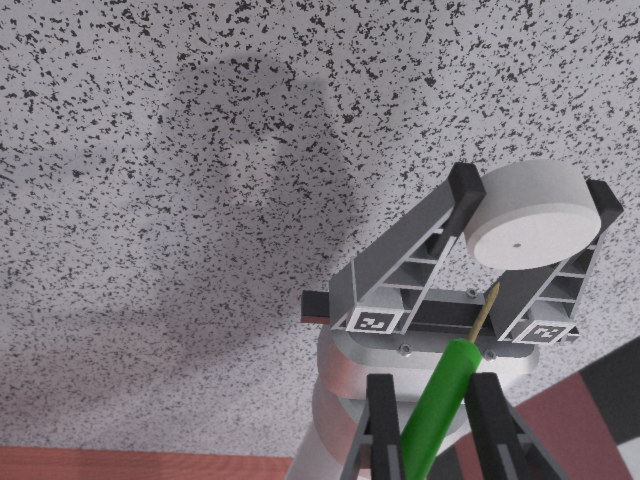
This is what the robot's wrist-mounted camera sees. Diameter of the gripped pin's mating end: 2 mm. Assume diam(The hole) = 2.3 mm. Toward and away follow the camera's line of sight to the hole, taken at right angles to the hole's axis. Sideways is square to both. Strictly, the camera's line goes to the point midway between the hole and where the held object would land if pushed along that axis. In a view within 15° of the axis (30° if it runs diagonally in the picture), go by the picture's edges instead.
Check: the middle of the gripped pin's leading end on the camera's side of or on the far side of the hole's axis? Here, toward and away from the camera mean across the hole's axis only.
far side
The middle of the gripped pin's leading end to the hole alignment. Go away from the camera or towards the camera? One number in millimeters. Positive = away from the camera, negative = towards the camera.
-4
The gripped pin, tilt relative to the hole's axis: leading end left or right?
right
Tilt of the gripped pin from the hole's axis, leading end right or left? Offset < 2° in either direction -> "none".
right
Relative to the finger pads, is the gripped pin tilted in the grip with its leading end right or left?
right
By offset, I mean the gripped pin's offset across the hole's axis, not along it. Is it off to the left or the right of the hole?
left
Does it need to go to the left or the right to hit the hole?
right
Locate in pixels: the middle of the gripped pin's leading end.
(499, 282)
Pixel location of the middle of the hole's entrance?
(516, 245)
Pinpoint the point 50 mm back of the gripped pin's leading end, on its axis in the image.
(417, 447)
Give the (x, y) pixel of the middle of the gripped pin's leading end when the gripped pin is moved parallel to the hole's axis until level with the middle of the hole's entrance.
(493, 256)
